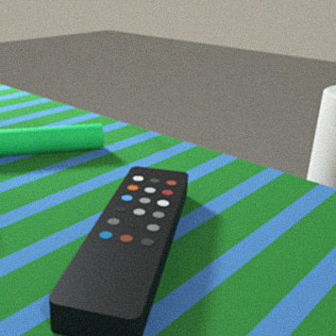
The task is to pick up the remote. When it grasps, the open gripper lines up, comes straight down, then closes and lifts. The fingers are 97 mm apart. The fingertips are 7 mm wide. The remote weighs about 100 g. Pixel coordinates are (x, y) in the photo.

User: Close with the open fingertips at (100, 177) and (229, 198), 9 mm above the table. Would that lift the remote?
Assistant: Yes.
